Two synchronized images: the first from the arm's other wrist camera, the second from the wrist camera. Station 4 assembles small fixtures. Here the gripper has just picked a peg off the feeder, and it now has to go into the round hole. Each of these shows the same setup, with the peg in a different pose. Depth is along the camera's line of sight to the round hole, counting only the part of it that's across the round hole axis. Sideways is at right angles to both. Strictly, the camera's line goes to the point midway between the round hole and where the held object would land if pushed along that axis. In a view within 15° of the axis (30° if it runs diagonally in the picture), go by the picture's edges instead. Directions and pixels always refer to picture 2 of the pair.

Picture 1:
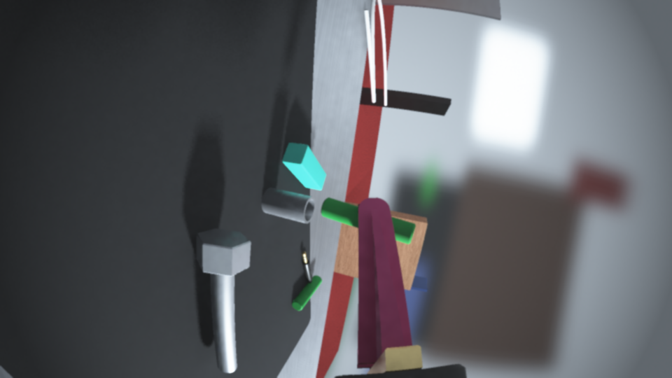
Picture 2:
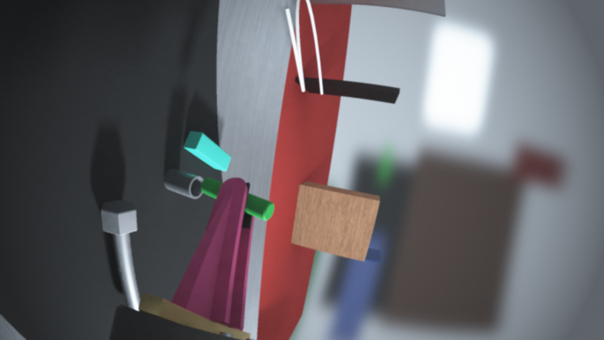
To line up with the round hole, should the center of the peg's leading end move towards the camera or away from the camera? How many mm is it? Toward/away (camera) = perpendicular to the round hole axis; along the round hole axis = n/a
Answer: Away, 2 mm
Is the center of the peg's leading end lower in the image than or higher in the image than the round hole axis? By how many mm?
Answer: Higher, 4 mm
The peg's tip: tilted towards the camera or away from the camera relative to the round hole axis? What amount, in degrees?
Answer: Away, 2 degrees
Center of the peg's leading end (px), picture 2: (206, 184)
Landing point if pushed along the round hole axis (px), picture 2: (196, 181)
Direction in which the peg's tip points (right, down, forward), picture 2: [-0.90, -0.26, 0.35]

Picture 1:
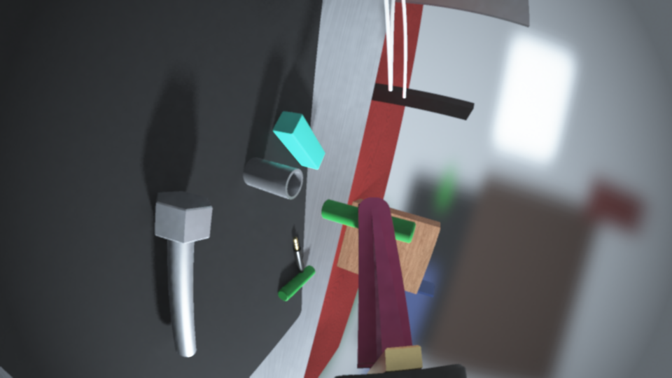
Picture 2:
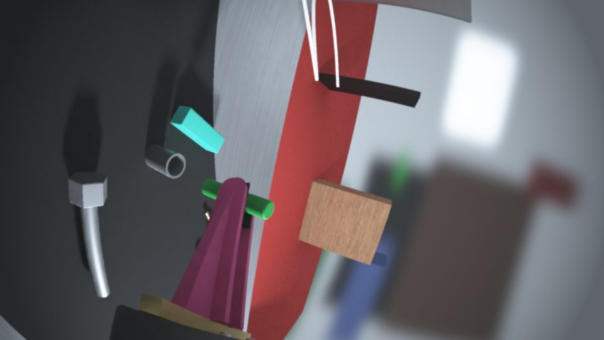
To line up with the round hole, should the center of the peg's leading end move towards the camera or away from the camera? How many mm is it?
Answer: Towards, 22 mm
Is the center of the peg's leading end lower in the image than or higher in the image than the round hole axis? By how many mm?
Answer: Lower, 4 mm
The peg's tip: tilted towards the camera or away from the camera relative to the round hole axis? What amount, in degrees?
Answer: Away, 3 degrees
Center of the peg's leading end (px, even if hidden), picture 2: (206, 186)
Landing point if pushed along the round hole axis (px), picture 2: (195, 181)
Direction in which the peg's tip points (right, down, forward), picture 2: [-0.90, -0.23, 0.38]

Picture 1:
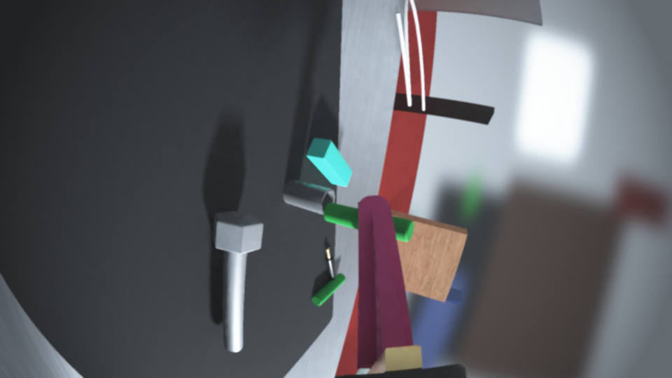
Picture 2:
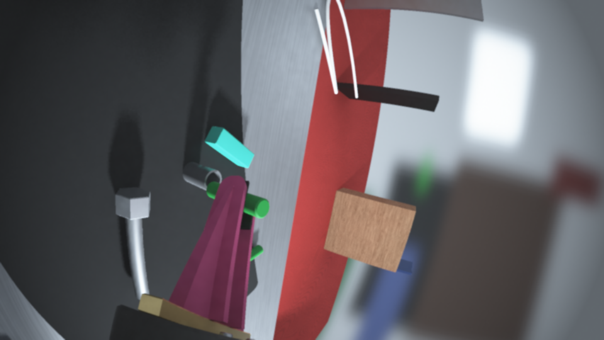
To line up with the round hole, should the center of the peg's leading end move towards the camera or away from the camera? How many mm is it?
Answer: 0 mm
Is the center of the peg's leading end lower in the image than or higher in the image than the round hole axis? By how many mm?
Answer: Lower, 5 mm
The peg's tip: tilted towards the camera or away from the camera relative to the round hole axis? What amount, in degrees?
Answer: Away, 9 degrees
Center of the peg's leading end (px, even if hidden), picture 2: (212, 189)
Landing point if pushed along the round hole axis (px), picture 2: (210, 188)
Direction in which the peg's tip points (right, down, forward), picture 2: [-0.81, -0.15, 0.57]

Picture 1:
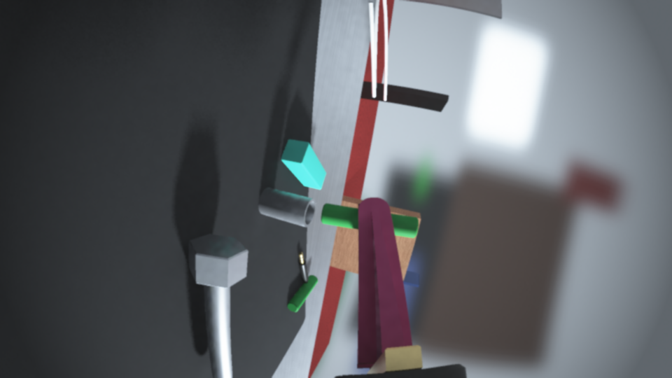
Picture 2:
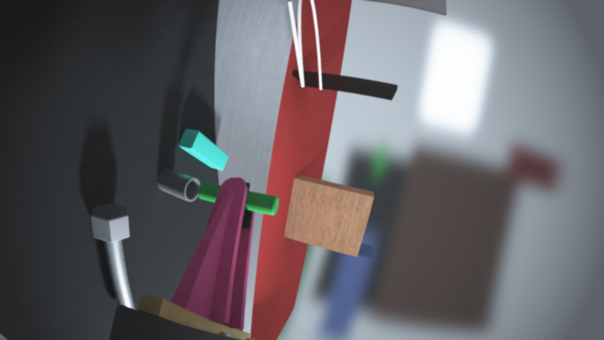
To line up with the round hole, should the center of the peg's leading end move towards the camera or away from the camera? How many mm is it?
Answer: Towards, 1 mm
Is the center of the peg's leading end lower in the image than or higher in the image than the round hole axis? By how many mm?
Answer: Higher, 2 mm
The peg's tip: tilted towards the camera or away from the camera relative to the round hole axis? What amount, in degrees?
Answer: Towards, 5 degrees
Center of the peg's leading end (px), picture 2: (201, 190)
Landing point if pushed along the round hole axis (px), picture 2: (194, 187)
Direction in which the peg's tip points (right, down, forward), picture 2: [-0.98, -0.15, 0.15]

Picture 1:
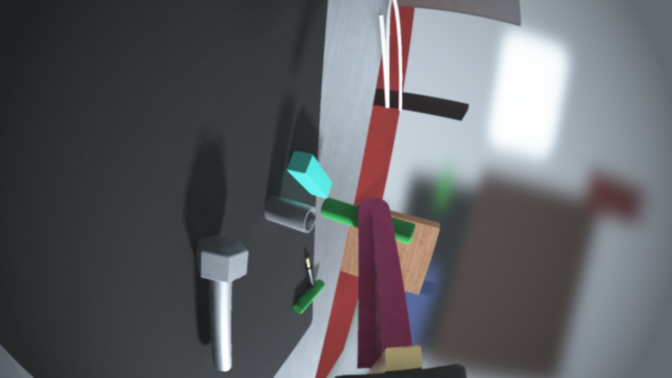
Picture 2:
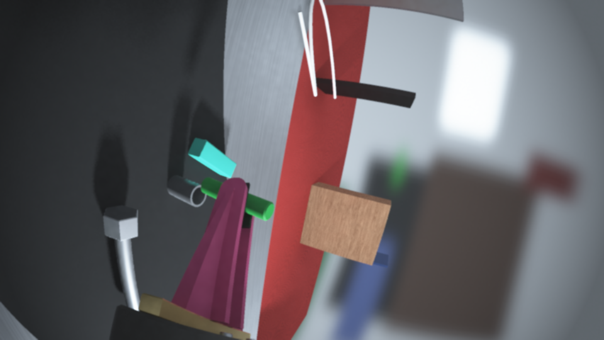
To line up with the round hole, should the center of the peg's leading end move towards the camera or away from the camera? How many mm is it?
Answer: Away, 6 mm
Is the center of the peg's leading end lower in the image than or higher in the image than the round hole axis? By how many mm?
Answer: Higher, 9 mm
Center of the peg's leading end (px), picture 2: (206, 184)
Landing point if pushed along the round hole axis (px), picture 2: (198, 181)
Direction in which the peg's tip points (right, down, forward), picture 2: [-0.90, -0.26, 0.35]

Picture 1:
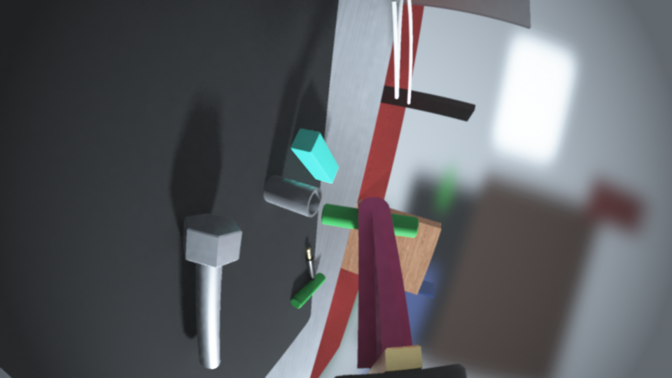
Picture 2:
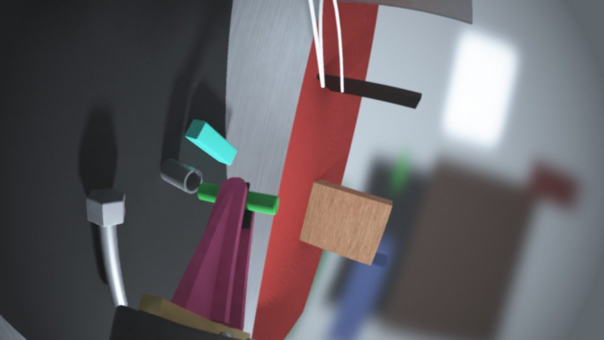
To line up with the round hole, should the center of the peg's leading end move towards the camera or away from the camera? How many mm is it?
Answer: Towards, 5 mm
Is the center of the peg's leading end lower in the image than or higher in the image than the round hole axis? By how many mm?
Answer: Lower, 3 mm
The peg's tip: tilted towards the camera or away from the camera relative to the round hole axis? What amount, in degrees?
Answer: Towards, 11 degrees
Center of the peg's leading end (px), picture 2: (201, 190)
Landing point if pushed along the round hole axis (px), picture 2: (196, 188)
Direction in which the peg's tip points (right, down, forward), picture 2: [-0.98, -0.15, 0.11]
